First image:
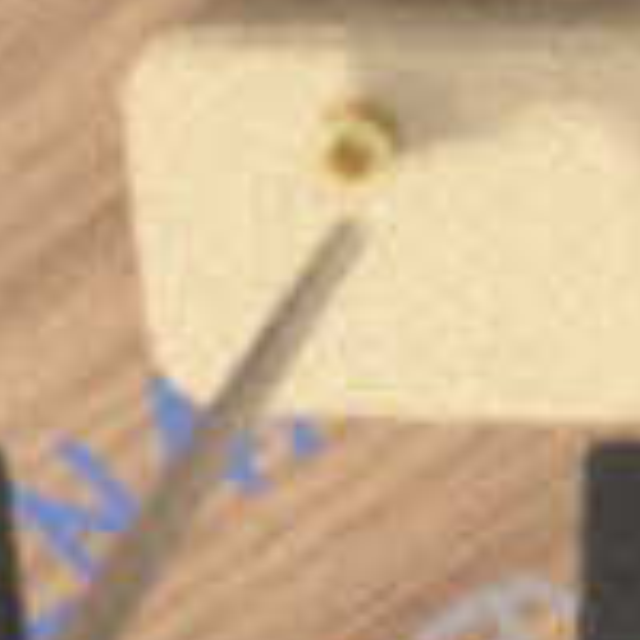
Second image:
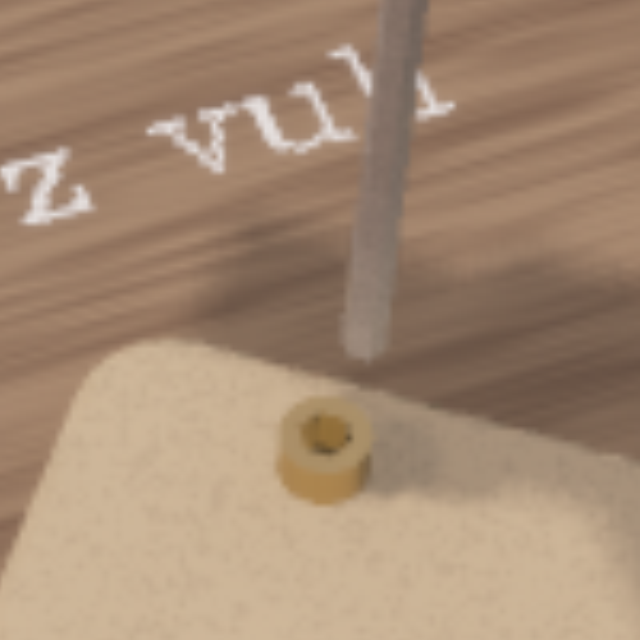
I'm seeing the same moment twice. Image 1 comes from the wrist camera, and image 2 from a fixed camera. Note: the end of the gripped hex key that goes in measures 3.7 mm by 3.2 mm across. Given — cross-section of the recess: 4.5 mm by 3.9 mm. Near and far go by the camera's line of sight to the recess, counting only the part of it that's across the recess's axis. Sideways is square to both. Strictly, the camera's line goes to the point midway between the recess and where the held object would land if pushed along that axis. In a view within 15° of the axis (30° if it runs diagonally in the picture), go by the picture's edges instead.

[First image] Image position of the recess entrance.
(350, 158)
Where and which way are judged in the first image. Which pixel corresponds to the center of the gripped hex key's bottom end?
(348, 237)
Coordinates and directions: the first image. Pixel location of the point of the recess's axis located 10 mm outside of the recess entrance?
(325, 206)
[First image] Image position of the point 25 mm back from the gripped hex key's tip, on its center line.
(274, 350)
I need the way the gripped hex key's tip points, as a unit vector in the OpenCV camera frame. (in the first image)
[0.08, -0.27, 0.96]
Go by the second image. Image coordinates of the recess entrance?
(325, 434)
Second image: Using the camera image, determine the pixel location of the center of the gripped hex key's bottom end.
(363, 345)
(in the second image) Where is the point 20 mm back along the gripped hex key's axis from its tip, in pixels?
(384, 170)
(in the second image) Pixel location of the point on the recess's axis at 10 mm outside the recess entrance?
(331, 361)
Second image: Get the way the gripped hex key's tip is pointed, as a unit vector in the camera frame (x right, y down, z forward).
[-0.06, 0.71, 0.70]
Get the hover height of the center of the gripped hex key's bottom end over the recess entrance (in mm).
14.2
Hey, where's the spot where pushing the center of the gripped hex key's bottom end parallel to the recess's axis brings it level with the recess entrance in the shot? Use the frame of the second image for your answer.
(354, 450)
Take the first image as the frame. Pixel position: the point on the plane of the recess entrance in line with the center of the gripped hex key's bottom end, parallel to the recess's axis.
(381, 167)
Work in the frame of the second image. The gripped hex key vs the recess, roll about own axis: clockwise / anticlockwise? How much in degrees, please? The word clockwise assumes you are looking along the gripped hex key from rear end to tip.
Hard to tell from this view: probably between 30 degrees clockwise and 8 degrees anticlockwise. I'd look again from closer, or from another side.
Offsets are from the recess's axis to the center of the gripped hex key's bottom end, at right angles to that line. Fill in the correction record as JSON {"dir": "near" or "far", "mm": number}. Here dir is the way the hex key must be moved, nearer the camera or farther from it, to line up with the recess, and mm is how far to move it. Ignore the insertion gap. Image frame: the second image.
{"dir": "far", "mm": 1.4}
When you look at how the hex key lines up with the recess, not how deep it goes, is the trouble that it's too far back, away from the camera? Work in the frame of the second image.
No
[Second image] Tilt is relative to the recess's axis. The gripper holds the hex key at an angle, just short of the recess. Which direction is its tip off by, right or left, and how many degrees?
Left, 2 degrees
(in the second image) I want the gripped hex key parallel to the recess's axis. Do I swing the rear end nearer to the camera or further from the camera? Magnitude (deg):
6 degrees nearer
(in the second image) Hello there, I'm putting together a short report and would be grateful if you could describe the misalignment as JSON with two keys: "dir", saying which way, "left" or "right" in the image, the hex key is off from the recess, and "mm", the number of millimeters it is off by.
{"dir": "right", "mm": 2.5}
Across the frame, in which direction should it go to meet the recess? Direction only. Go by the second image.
left
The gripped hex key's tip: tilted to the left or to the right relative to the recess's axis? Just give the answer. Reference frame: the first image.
Right
